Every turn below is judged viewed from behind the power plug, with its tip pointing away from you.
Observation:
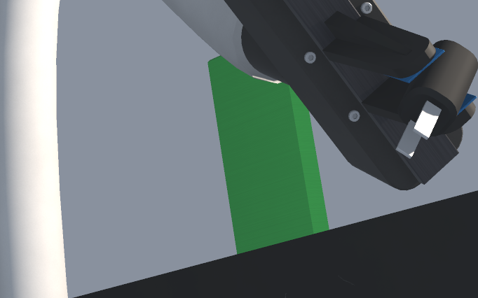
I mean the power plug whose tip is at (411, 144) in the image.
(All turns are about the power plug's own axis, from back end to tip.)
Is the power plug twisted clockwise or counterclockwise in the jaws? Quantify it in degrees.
clockwise, 27 degrees
